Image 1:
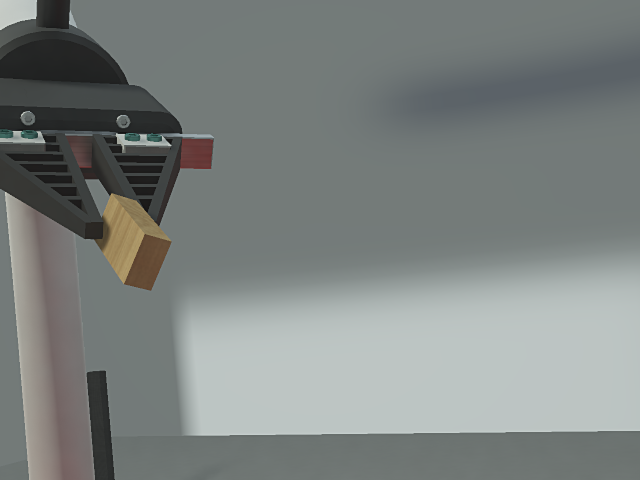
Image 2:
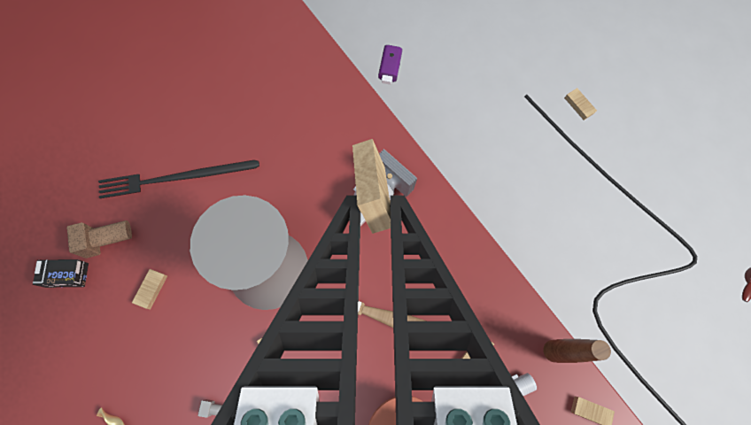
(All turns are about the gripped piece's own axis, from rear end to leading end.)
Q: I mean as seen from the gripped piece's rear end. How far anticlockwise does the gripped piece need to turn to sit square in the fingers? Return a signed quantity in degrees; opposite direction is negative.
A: -19

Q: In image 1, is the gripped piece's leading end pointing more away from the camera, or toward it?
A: toward
